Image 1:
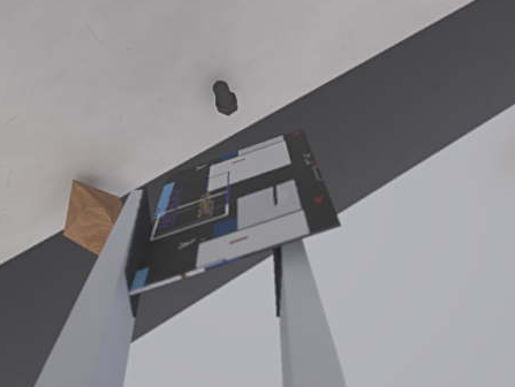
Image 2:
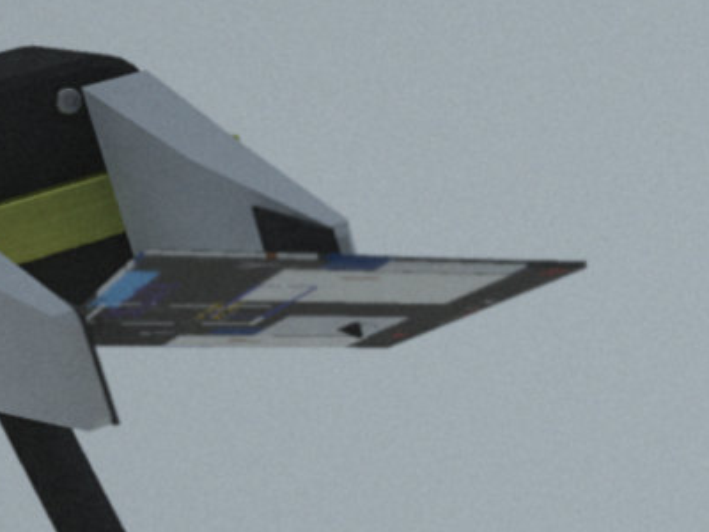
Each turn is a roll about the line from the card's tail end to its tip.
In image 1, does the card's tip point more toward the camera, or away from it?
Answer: Away
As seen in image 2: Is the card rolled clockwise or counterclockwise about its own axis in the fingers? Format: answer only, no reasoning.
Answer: Clockwise
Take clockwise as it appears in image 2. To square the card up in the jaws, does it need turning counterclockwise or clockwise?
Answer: Counterclockwise
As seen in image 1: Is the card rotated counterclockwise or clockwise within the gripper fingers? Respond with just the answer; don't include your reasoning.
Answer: Counterclockwise
